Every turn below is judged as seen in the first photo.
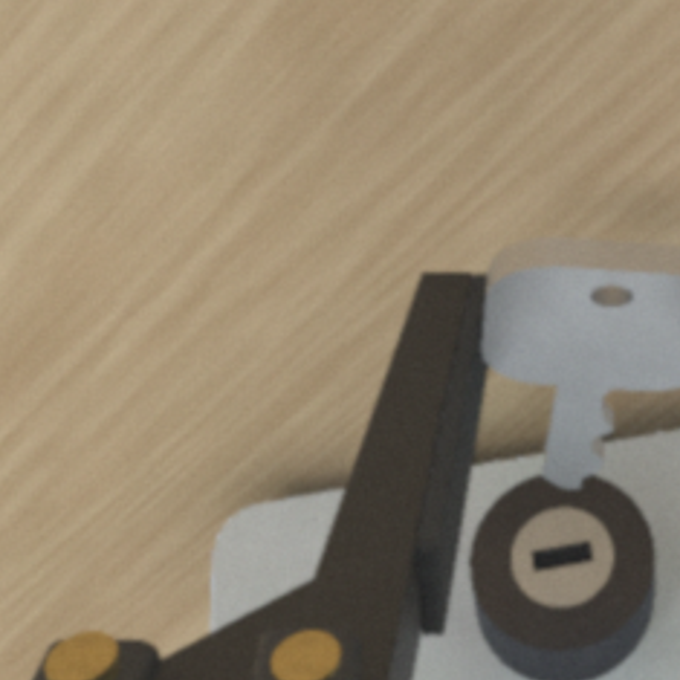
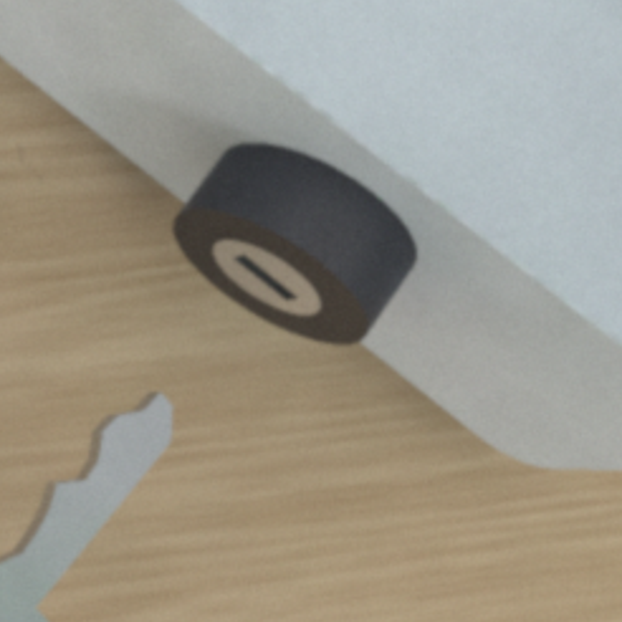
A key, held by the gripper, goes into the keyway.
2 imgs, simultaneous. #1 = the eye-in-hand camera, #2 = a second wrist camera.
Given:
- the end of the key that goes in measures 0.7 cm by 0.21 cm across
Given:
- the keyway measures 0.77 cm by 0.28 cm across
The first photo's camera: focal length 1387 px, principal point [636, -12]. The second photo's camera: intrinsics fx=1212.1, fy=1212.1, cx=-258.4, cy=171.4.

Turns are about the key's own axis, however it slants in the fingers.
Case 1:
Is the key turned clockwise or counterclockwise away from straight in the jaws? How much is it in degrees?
0.4° clockwise
